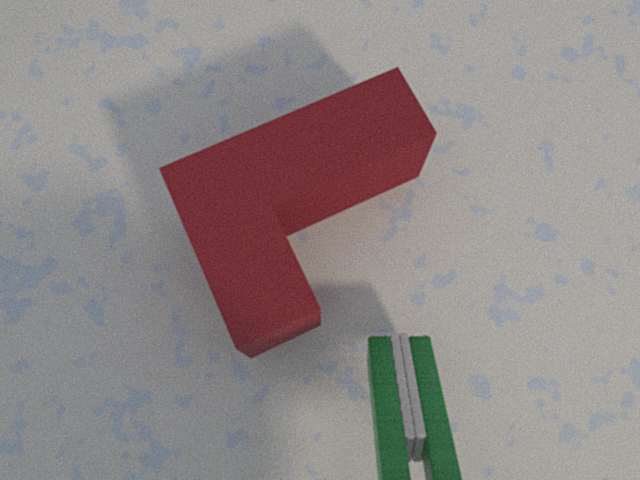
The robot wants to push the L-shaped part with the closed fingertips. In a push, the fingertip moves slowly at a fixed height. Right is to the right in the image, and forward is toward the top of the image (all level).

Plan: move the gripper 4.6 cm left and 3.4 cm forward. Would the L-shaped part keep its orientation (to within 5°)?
No

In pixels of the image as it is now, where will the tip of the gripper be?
[235, 227]

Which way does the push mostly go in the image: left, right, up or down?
left
